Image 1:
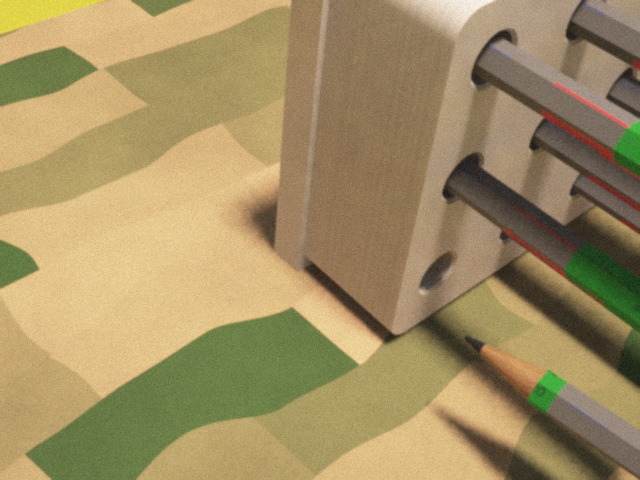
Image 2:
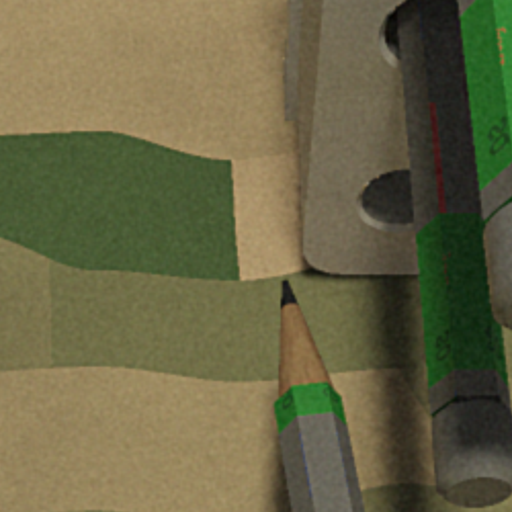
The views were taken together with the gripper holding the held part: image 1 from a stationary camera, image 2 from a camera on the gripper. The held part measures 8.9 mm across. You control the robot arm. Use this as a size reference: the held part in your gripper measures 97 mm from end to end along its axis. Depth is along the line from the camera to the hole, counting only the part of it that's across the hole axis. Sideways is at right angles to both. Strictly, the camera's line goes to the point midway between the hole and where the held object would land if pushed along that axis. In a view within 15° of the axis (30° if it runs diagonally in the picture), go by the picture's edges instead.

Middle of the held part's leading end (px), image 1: (465, 336)
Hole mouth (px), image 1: (438, 273)
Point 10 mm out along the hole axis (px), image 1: (467, 296)
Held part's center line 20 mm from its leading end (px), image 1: (542, 389)
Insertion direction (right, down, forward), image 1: [-0.65, -0.57, 0.50]
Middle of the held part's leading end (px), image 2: (285, 281)
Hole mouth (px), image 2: (402, 201)
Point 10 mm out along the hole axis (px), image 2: (406, 254)
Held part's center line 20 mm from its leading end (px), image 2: (308, 405)
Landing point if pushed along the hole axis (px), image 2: (281, 150)
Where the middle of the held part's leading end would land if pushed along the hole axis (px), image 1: (392, 275)
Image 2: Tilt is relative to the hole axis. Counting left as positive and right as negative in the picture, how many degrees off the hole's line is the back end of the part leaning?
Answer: -7°
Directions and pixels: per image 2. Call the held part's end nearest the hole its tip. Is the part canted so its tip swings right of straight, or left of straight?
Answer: Left
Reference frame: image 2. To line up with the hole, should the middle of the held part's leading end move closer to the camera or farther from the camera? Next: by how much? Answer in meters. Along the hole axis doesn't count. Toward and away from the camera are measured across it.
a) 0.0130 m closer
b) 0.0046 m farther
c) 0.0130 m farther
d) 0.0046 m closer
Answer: c
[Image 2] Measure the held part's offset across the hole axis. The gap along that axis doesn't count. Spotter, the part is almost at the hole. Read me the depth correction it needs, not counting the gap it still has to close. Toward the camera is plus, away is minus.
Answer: -13.0 mm
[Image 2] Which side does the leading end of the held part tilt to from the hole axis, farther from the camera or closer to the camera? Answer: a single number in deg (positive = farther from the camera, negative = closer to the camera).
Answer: -1
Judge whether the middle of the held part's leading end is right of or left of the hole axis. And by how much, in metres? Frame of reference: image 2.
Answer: 0.0173 m left
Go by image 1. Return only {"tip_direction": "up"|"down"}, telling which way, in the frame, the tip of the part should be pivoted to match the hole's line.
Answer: {"tip_direction": "up"}
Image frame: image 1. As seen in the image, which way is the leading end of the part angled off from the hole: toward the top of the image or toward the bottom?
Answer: bottom
